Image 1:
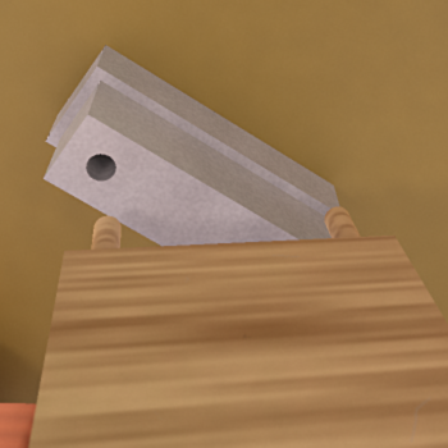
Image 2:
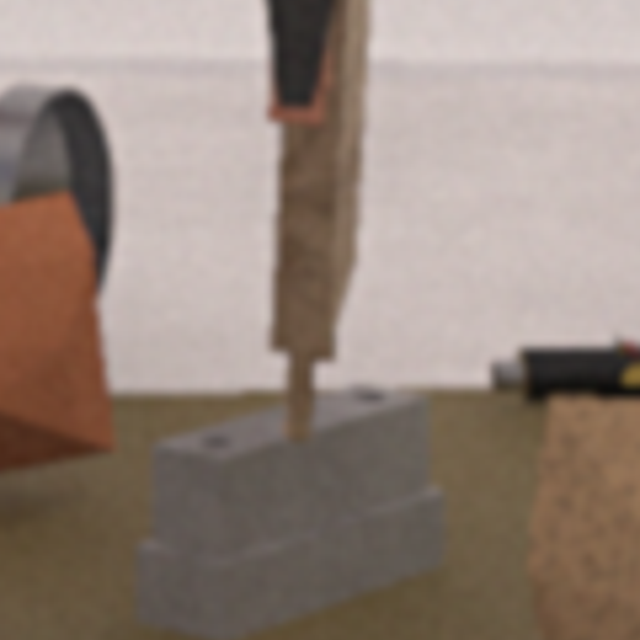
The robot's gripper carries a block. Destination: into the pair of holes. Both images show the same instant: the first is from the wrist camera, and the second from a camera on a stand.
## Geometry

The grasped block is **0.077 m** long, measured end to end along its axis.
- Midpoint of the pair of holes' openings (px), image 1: [196, 222]
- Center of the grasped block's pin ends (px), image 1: [224, 221]
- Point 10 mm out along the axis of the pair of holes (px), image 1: [194, 254]
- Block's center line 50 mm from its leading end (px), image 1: [266, 429]
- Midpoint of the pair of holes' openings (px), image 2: [294, 419]
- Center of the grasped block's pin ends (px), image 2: [309, 398]
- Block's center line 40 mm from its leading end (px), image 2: [322, 152]
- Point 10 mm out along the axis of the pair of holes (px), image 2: [294, 358]
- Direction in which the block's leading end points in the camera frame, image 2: [-0.06, 0.90, 0.43]
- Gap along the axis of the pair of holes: 4.6 mm
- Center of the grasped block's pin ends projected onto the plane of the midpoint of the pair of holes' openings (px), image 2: [309, 427]
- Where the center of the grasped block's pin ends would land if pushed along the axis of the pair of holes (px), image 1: [224, 207]
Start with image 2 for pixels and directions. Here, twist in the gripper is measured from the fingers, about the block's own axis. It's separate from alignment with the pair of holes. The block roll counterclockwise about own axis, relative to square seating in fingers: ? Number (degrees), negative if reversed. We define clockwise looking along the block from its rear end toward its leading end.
-1
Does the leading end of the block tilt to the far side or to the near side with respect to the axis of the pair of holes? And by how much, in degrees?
Far side, 5 degrees
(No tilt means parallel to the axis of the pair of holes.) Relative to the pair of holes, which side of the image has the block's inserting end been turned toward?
Left
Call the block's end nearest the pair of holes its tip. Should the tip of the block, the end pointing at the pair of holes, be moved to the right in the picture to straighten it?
Yes
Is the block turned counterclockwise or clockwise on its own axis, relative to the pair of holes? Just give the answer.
Counterclockwise
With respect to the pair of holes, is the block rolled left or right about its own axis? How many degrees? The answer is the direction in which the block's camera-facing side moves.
Right, 33 degrees
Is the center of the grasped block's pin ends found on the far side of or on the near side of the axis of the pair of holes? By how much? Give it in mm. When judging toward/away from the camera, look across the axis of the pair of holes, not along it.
Near side, 5.2 mm
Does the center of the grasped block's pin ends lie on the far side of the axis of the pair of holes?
No
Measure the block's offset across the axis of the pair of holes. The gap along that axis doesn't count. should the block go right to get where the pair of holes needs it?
no
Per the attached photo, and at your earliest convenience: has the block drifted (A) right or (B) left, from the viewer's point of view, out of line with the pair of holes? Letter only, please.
A
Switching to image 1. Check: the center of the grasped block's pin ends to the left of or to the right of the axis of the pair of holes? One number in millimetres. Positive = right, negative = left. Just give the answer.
4.9
